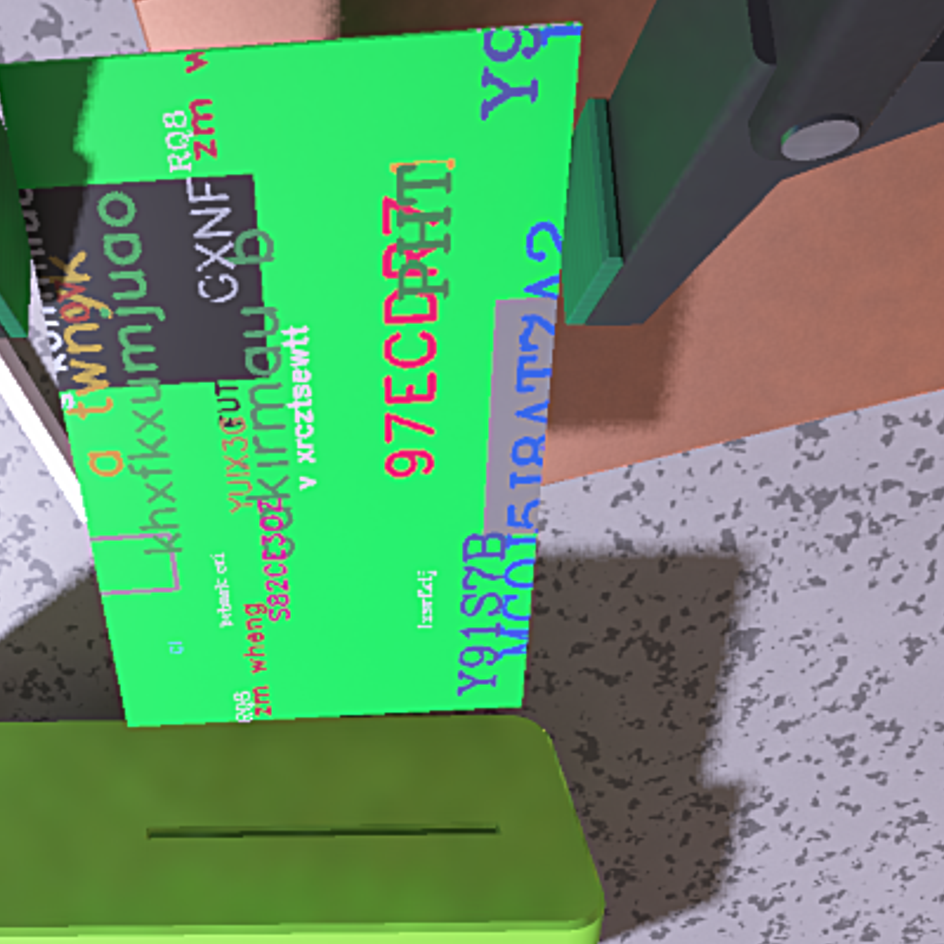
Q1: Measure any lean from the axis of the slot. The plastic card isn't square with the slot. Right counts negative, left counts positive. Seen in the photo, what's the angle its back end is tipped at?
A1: 2°
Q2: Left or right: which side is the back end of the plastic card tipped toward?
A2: Left
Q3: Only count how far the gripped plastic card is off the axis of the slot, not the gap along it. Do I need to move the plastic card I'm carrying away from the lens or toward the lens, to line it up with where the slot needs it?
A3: I need to move it away from the lens.
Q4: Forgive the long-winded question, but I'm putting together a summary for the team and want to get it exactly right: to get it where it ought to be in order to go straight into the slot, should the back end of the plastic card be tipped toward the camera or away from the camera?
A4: Away
